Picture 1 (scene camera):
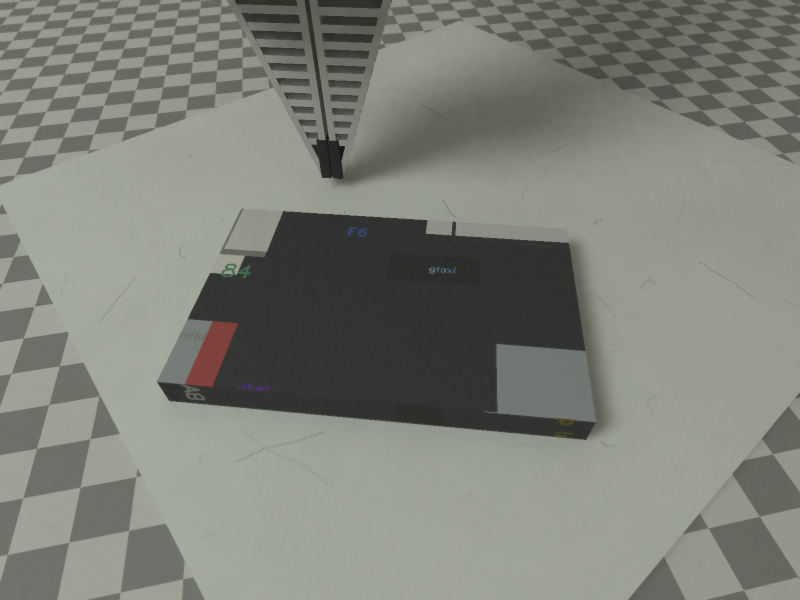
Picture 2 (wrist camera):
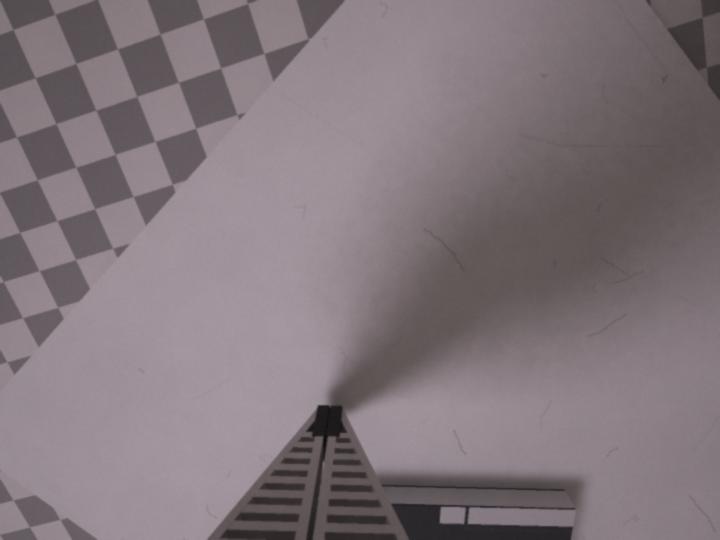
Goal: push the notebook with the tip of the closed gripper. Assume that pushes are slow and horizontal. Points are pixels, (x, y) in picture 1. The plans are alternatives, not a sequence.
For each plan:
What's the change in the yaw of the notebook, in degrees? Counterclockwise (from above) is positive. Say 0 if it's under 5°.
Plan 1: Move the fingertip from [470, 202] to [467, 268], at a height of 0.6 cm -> -12
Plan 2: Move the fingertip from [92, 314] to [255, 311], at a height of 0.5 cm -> 0
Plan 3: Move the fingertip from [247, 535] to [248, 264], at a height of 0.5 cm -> -38
